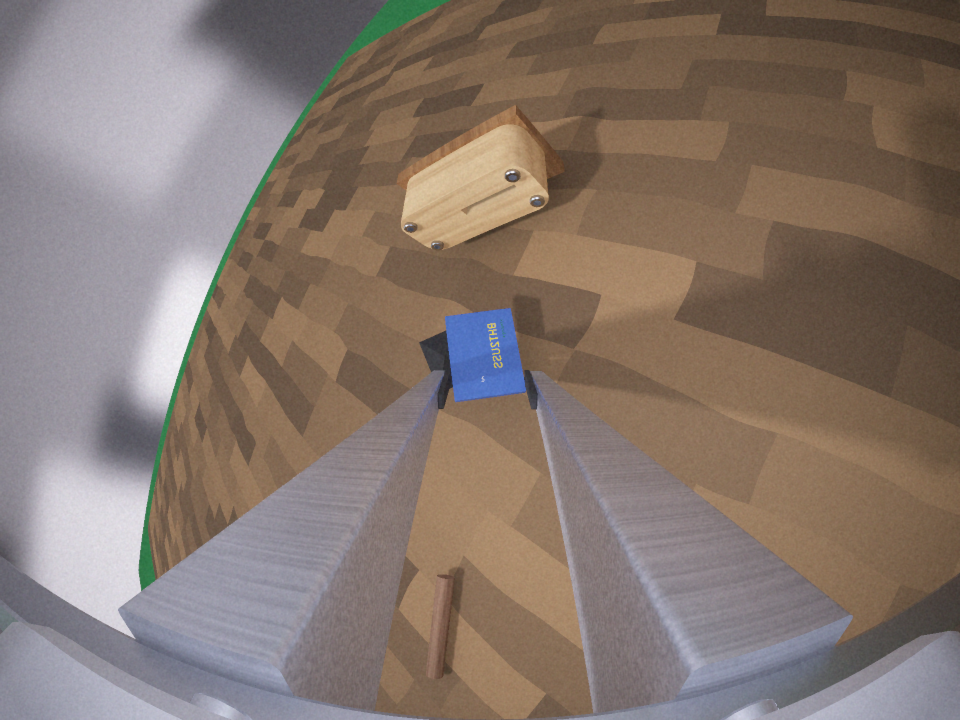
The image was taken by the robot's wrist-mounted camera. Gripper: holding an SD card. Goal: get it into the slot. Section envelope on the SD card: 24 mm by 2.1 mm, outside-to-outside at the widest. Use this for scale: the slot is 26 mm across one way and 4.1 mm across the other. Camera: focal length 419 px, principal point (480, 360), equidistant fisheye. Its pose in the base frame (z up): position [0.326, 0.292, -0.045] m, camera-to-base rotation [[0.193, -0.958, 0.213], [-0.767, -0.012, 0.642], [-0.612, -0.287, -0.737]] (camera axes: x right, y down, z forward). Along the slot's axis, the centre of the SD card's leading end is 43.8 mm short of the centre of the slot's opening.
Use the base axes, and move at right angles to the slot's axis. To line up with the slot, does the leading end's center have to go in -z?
No
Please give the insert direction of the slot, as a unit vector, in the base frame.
[0.98, 0.21, 0.00]
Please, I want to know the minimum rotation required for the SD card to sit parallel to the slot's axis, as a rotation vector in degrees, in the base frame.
[-1, 4, -9]
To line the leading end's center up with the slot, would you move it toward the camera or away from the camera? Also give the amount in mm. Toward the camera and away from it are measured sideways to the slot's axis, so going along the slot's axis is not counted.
Toward, 12.1 mm
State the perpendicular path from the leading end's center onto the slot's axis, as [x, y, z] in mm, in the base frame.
[2.0, -9.6, 7.6]
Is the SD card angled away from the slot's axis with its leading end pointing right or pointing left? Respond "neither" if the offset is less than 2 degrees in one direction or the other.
Left
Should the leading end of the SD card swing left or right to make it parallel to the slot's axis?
Right
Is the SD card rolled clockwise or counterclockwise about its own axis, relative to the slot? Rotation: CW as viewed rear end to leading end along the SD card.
Clockwise
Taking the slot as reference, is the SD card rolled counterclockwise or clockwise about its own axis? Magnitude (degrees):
Clockwise, 37 degrees
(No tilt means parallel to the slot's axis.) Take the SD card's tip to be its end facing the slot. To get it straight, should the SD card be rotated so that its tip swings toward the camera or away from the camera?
Toward the camera
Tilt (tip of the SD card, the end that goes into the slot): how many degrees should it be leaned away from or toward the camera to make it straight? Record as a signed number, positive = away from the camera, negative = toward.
-3°
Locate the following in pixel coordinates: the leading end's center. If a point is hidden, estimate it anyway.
(477, 313)
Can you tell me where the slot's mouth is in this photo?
(489, 200)
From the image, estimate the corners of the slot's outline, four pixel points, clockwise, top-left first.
(460, 209), (514, 184), (520, 190), (466, 215)
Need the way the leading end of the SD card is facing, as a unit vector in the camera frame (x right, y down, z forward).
[-0.14, -0.92, 0.38]
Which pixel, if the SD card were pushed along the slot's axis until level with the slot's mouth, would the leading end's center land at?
(481, 219)
